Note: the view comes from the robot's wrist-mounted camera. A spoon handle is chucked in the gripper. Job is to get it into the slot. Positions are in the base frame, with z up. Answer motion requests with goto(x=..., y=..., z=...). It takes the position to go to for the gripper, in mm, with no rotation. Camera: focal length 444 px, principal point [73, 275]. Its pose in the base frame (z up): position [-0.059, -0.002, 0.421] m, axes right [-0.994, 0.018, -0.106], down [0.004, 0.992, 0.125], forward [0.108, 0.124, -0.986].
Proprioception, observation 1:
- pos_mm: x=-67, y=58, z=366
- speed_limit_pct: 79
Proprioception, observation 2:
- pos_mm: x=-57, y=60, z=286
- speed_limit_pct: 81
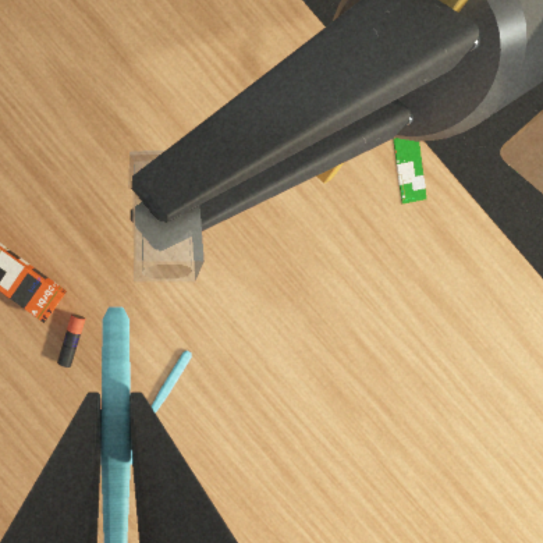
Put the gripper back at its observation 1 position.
goto(x=-67, y=58, z=366)

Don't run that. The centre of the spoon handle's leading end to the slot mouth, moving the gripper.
goto(x=-73, y=46, z=296)
